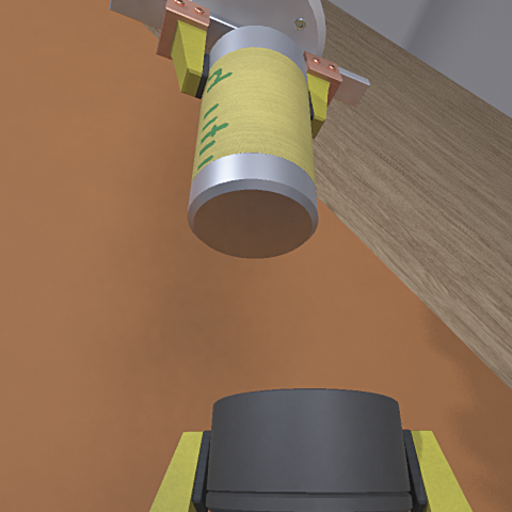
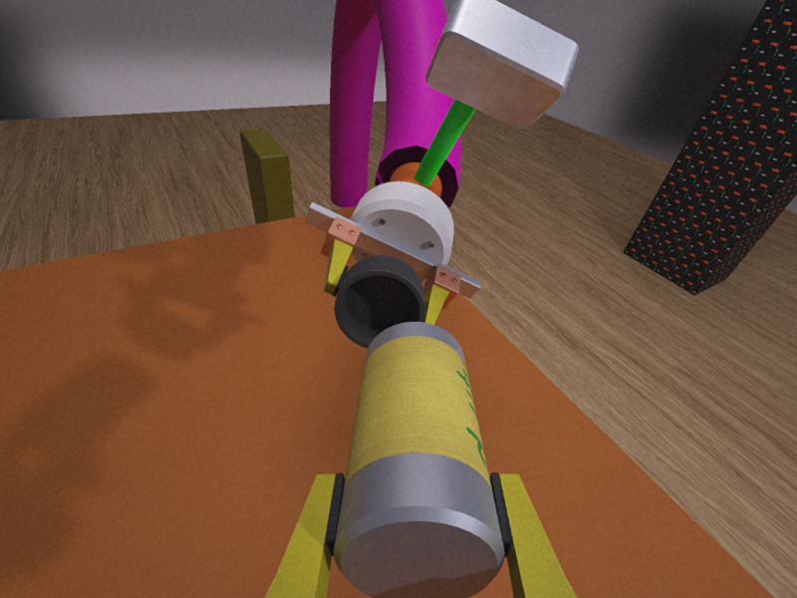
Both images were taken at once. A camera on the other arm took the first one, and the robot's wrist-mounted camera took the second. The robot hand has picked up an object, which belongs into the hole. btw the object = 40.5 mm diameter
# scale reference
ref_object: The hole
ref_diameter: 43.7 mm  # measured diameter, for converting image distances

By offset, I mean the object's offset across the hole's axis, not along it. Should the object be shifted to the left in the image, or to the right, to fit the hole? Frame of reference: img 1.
It should be shifted to the right.
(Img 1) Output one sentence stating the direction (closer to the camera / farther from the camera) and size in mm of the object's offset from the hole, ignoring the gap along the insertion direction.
The object is 10.8 mm closer to the camera.
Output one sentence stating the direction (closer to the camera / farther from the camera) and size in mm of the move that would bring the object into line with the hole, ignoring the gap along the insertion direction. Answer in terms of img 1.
Move it 10.8 mm farther from the camera.
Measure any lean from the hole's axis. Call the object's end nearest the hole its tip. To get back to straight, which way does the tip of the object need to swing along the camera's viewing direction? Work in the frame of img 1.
Away from the camera
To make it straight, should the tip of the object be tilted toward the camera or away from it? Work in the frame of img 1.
The tip should be tilted 2° away from the camera.
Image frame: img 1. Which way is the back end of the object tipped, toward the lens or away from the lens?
Away from the lens
